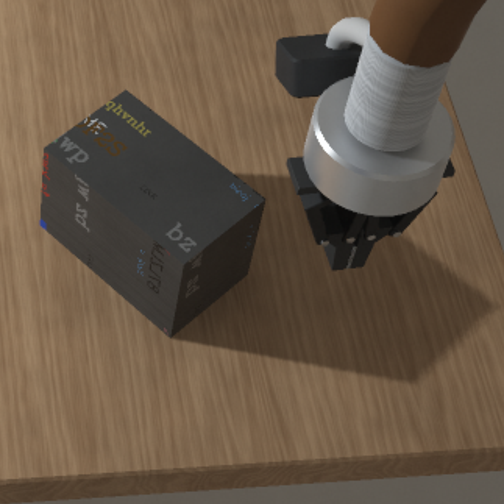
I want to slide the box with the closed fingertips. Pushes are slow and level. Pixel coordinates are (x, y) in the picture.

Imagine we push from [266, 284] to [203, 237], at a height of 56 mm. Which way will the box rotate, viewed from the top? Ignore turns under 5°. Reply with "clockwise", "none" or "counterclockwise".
none
